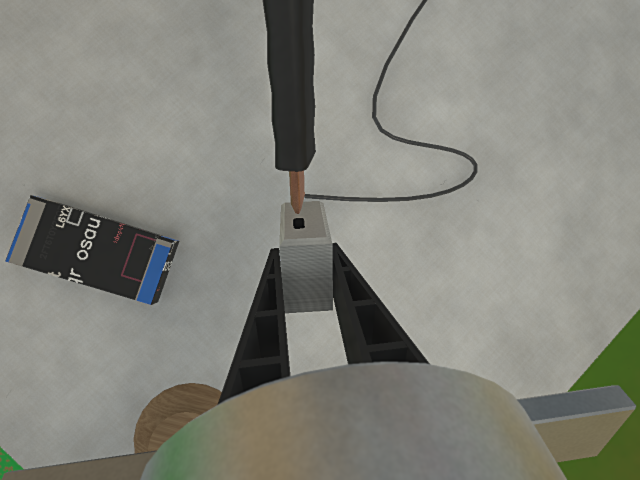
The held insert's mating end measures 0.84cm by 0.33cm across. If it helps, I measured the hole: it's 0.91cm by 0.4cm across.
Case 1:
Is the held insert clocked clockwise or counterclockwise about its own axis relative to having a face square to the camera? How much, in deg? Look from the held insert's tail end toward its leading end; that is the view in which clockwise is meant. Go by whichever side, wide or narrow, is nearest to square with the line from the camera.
14 deg clockwise

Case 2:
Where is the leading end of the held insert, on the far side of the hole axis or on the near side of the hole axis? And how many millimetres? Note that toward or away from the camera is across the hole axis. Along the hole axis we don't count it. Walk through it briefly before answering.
Leading end at (298, 210), hole at (298, 223)
Gap along the axis ≈ 5.4 mm
Pushed straight in, it lands at (299, 225)
Its miss has a component of 1.9 px to the near side
Scale that way ≈ 1.19 px/mm
Offset = 1.9 / 1.19 = 1.6 mm
Final answer: 1.6 mm to the near side

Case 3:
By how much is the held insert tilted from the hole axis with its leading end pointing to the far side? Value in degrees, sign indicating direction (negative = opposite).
8

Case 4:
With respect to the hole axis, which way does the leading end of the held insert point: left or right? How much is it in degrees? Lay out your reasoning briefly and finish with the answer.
Leading end at (298, 210)
50 mm back along its center line: (291, 50)
If it were straight, that would be at (290, 48)
The difference has a component of 1.3 px right
At about 3.62 px/mm, that's 1.3 / 3.62 = 0.4 mm
Its tail end leans asin(0.4 / 50) = 0° that way
Final answer: 0 deg

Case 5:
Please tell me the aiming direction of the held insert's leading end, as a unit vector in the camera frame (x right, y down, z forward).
[0.01, 0.83, 0.56]

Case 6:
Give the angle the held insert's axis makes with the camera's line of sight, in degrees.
59

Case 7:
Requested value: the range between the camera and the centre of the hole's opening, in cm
13.6 cm
